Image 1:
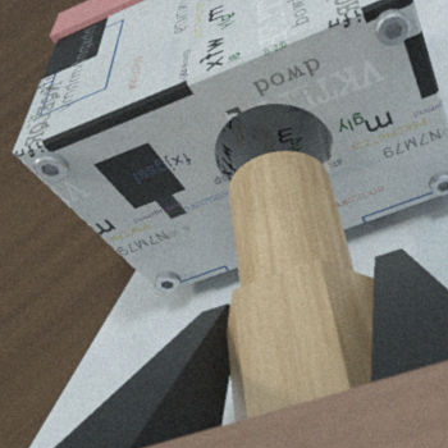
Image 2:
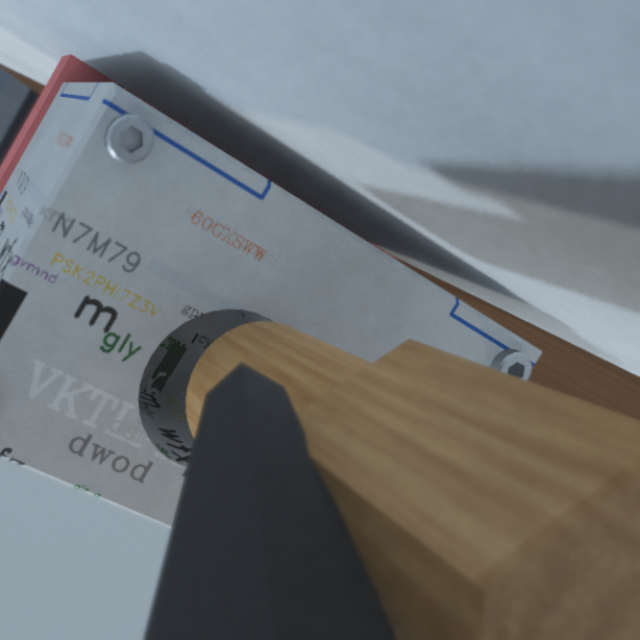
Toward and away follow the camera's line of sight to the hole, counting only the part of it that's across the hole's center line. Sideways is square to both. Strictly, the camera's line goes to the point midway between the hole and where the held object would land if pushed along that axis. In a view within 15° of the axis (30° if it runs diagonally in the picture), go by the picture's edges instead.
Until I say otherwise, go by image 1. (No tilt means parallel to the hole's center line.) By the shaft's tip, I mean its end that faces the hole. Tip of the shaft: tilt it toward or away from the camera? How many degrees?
Away, 5.9°
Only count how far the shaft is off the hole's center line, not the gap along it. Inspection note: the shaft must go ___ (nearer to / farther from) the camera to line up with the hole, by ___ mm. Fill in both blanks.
Nearer to, 3.3 mm
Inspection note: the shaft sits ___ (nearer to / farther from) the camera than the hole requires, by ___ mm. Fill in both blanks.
Farther from, 3.3 mm
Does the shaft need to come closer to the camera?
Yes.
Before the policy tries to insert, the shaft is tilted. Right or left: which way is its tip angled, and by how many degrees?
Left, 4.5 degrees
